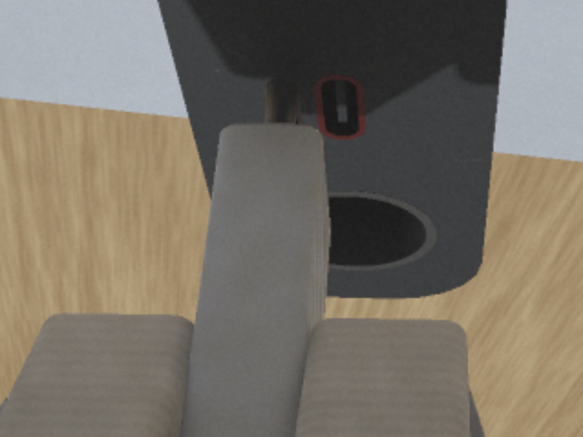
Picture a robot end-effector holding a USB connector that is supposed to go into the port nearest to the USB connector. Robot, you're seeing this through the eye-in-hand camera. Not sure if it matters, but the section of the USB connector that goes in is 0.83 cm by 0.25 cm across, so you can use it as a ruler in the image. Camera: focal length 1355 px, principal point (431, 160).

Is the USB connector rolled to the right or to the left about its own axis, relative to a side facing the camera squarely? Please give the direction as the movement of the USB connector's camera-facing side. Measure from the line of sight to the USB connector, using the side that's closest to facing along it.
Left
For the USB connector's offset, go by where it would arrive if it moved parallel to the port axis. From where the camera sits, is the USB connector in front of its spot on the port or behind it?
in front
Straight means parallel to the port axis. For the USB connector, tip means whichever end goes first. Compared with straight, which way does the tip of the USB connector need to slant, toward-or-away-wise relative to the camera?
Toward the camera
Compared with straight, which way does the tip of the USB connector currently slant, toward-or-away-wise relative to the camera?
Away from the camera
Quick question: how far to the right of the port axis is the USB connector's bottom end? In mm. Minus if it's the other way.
-4.4
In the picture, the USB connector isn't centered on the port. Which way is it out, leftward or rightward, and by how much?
Leftward, 4.4 mm
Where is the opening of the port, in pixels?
(340, 108)
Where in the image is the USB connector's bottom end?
(285, 108)
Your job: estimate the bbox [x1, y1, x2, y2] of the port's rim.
[321, 78, 359, 135]
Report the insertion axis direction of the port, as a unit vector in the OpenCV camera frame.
[0.03, -0.86, 0.51]
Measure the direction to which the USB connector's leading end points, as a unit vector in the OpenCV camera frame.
[0.01, -0.80, 0.60]
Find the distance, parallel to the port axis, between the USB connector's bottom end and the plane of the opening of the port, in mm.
2.1 mm
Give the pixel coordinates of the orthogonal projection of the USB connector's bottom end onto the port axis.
(339, 130)
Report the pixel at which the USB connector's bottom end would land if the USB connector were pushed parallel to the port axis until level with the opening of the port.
(287, 86)
